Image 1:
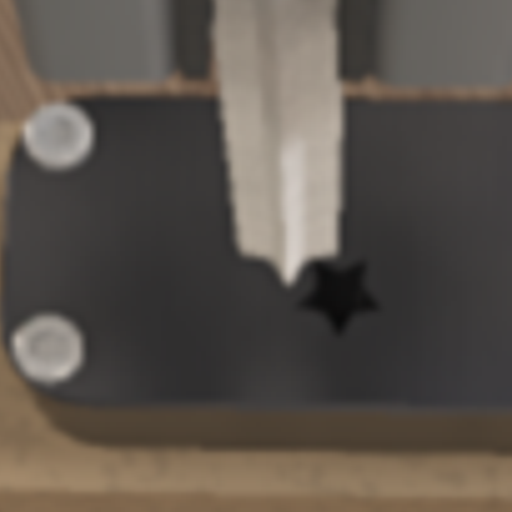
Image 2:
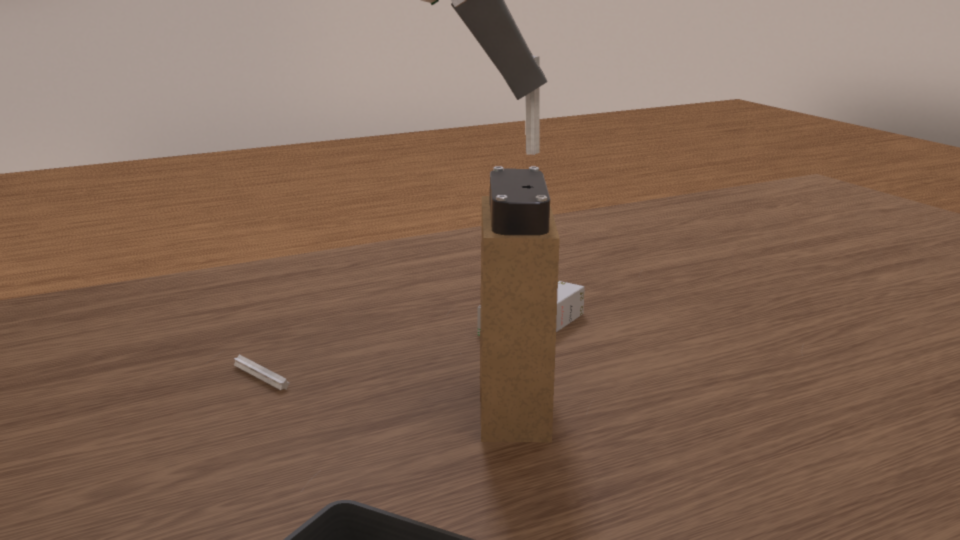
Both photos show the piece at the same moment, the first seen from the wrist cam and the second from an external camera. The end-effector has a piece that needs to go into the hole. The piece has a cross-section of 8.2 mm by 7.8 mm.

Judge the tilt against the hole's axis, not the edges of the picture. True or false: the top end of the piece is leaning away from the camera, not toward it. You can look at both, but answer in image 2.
False

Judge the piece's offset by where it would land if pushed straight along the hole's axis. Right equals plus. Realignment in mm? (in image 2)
-2 mm

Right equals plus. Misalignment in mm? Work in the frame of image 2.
2 mm

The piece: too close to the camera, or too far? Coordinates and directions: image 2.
Too close

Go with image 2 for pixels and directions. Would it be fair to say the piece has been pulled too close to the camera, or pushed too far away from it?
pulled

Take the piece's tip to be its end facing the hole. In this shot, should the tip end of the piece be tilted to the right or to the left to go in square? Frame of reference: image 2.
It should be tilted to the left.

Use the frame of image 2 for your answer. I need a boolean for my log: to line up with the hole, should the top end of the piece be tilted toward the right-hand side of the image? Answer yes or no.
yes

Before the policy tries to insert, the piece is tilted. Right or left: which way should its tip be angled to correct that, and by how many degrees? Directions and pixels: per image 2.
Left, 2 degrees
